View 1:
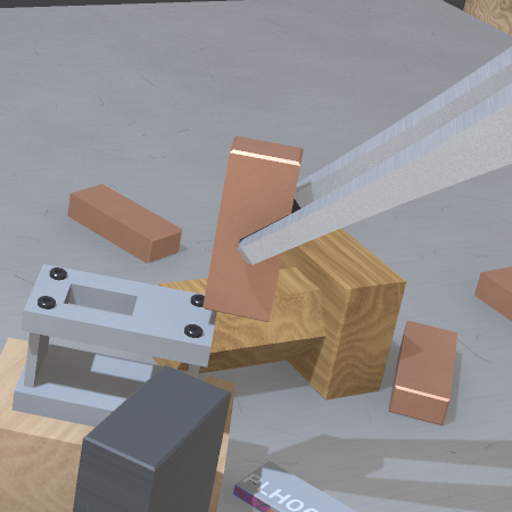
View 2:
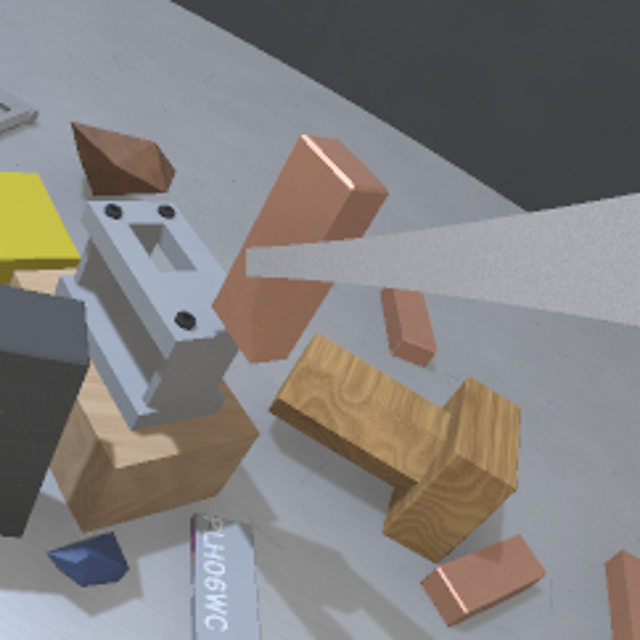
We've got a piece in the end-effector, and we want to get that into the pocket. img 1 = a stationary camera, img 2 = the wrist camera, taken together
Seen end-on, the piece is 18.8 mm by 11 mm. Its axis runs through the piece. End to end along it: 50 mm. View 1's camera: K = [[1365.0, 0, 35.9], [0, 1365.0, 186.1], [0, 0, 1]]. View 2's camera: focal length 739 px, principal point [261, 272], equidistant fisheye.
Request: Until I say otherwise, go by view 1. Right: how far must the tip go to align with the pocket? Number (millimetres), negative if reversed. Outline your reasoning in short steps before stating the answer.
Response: Tip at [237, 307], pocket at [100, 299]
Gap along the axis ≈ 5.6 mm
Pushed straight in, it lands at [234, 324]
Its miss has a component of 135.9 px right
Scale that way ≈ 3.52 px/mm
Offset = 135.9 / 3.52 = 38.6 mm
So: -38.6
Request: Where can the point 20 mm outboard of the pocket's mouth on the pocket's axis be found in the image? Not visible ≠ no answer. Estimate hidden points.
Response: [109, 238]
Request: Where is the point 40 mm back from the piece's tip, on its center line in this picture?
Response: [261, 180]
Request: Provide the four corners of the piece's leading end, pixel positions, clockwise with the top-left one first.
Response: [210, 293], [269, 305], [266, 322], [205, 309]
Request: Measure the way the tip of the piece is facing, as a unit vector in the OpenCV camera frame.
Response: [-0.09, 0.89, 0.44]
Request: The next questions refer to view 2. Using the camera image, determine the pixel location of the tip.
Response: [247, 334]
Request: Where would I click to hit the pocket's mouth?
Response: [162, 246]
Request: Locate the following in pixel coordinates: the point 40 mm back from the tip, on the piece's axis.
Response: [324, 198]
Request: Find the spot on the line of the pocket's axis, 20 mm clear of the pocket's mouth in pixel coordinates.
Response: [190, 186]
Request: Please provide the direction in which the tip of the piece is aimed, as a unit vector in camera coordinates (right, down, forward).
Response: [-0.41, 0.75, 0.52]
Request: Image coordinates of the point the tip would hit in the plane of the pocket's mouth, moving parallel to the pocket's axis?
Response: [237, 351]
